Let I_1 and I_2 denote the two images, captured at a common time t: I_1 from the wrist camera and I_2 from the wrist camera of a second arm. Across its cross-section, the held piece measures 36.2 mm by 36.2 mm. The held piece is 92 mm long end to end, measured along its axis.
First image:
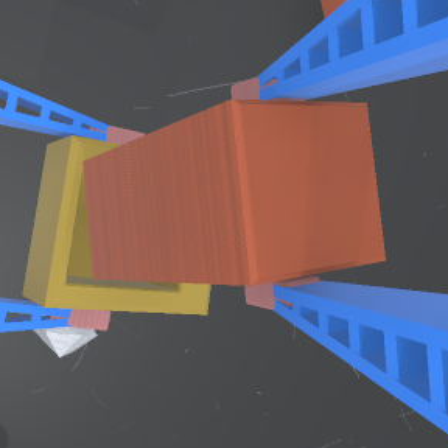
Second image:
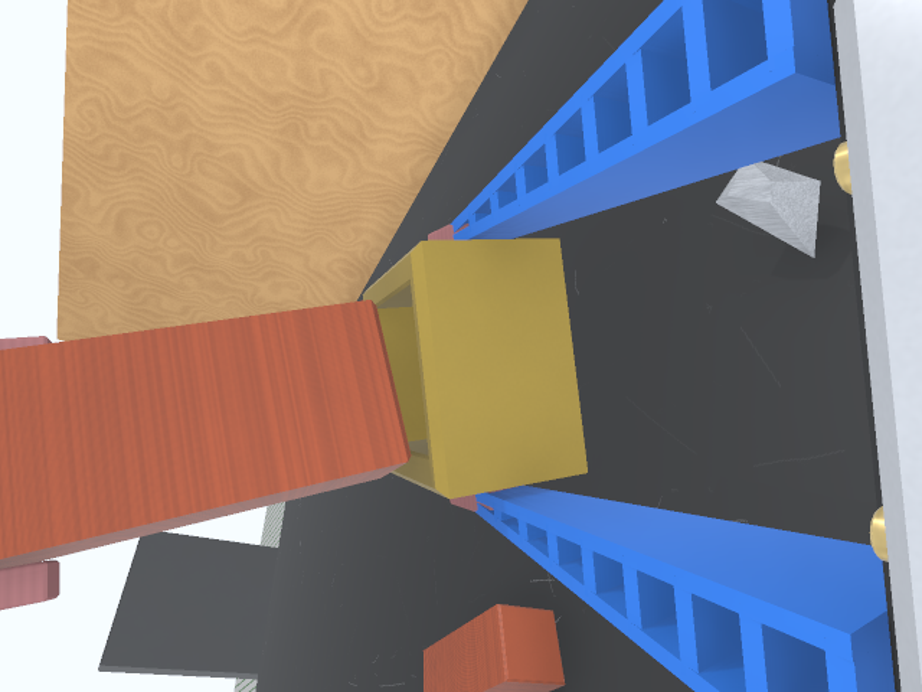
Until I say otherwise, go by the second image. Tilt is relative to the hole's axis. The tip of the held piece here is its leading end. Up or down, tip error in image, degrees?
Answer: Up 4°
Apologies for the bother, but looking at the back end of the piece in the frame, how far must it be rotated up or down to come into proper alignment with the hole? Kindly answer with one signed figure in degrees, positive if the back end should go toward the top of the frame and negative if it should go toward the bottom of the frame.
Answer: +4°
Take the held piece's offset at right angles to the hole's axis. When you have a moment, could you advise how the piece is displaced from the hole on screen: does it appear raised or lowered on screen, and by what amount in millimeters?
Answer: Lowered, 5.1 mm
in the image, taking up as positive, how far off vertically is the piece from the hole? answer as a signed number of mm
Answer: -5.1 mm
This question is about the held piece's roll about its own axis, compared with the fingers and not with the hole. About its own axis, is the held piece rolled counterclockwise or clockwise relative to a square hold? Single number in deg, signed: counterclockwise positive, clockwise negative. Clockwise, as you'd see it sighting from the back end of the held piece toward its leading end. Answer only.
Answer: 0
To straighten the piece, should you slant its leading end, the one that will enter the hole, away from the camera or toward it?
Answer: away
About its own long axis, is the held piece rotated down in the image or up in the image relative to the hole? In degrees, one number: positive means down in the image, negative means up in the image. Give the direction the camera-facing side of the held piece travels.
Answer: -13
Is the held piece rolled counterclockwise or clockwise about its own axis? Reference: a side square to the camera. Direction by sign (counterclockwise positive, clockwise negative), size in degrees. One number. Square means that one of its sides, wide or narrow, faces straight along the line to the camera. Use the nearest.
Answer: 11
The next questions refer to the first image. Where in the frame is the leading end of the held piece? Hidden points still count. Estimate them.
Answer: [141, 214]
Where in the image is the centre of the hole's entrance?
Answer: [134, 229]
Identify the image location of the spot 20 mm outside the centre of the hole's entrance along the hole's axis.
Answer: [157, 231]
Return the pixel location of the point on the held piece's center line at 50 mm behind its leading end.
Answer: [217, 202]
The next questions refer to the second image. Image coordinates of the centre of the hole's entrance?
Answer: [396, 373]
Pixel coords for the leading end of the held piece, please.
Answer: [381, 395]
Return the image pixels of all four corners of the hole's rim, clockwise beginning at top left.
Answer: [372, 309], [409, 282], [428, 456], [386, 444]
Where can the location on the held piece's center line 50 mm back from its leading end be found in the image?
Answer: [152, 440]
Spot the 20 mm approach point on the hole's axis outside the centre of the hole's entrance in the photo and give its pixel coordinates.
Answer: [313, 381]
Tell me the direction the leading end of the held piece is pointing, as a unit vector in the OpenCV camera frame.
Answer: [0.93, -0.16, 0.34]
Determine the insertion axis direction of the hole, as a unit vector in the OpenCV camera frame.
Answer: [0.93, -0.08, 0.36]
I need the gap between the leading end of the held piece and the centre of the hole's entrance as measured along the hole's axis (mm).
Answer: 4.4 mm
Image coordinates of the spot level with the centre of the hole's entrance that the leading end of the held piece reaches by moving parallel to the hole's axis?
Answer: [398, 393]
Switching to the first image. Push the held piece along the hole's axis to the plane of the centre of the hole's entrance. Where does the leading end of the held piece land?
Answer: [137, 214]
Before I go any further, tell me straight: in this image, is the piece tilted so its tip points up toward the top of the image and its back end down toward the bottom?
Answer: No
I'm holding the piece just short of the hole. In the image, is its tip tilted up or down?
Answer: Down
